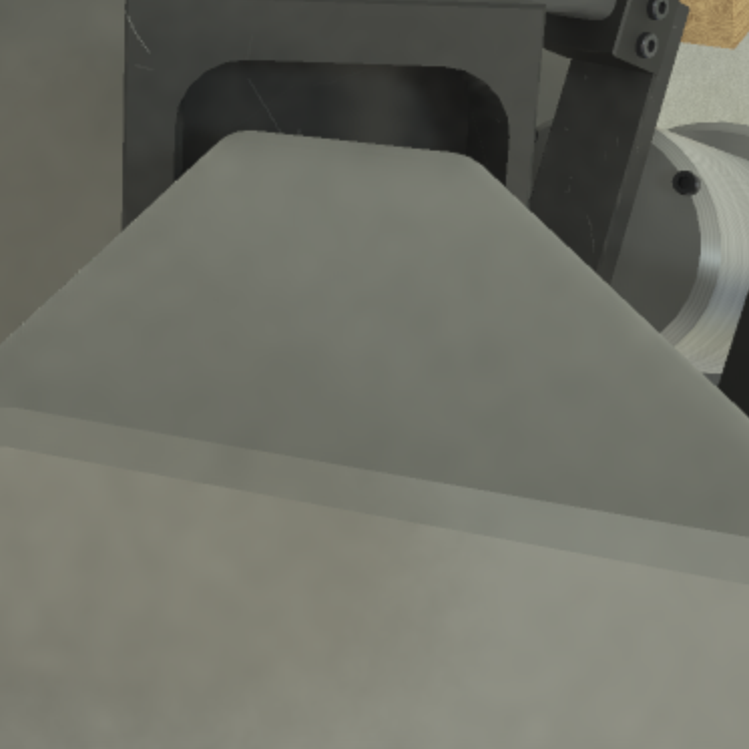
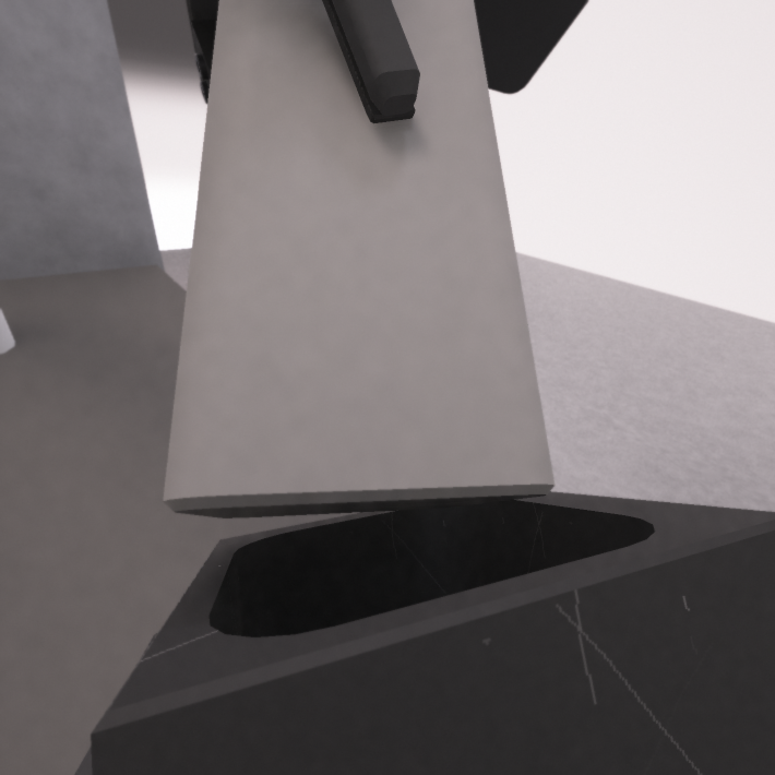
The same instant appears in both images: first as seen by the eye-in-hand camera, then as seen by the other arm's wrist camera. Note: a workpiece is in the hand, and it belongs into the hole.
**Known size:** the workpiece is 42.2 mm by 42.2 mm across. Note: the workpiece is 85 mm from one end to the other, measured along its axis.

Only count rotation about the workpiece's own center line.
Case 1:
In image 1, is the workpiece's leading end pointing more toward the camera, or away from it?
Away

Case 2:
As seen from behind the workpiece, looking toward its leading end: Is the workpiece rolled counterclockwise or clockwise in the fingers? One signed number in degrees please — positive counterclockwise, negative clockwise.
-3.5

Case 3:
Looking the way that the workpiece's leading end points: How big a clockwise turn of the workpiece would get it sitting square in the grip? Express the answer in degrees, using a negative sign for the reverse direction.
-3.5

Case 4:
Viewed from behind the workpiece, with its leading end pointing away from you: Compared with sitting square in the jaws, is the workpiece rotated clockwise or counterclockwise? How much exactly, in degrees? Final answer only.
Clockwise, 3.5 degrees

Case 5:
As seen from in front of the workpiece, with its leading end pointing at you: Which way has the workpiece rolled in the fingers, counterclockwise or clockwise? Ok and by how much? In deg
Counterclockwise, 3.5 degrees
